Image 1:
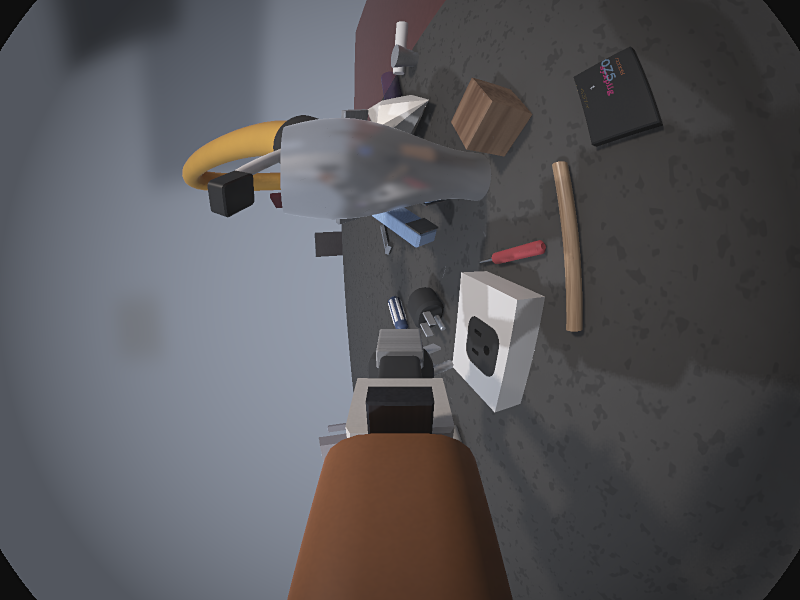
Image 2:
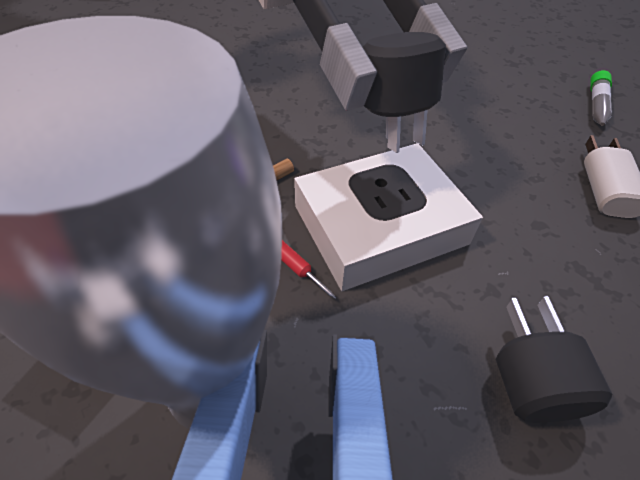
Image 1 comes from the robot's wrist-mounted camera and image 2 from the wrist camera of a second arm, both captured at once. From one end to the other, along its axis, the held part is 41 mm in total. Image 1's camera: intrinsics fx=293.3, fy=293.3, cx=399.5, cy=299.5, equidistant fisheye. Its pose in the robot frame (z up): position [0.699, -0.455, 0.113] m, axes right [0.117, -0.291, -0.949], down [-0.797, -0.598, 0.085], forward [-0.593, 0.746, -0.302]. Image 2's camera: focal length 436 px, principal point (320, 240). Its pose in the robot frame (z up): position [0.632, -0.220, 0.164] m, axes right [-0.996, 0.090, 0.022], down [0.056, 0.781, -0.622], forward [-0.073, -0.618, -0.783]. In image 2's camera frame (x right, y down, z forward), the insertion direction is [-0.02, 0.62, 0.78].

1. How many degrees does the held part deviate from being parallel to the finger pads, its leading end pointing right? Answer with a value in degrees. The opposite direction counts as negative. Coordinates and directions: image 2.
-2
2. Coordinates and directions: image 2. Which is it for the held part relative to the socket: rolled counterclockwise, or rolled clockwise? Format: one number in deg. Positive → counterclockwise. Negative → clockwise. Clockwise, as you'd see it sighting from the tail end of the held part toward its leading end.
4
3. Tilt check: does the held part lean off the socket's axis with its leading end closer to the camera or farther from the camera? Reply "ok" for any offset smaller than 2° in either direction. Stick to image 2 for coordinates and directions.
closer
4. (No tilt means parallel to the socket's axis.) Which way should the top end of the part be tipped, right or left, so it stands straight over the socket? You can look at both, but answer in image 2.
It should be tipped right.
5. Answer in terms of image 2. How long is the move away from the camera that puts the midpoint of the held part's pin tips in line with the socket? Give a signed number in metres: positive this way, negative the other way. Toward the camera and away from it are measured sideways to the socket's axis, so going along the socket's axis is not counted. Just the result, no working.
-0.0036
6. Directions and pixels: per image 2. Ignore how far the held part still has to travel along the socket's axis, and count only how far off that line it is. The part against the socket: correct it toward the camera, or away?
toward the camera
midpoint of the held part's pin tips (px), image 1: (443, 359)
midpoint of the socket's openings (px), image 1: (481, 346)
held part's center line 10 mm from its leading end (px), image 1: (429, 365)
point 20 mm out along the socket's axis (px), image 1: (451, 351)
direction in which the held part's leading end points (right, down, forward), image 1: [0.82, -0.19, 0.53]
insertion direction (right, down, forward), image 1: [0.95, -0.09, 0.30]
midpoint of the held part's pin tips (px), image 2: (399, 142)
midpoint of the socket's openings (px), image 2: (387, 190)
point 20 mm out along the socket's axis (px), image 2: (393, 157)
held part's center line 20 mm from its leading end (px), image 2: (400, 95)
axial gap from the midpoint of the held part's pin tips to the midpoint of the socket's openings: 0.0257 m
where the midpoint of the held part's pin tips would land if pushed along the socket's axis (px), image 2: (390, 186)
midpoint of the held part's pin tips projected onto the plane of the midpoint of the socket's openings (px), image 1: (482, 352)
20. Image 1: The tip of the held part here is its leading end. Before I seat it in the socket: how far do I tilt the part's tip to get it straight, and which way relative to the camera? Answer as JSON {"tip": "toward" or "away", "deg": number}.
{"tip": "toward", "deg": 13}
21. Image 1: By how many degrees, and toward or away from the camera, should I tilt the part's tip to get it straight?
13 degrees, toward the camera.
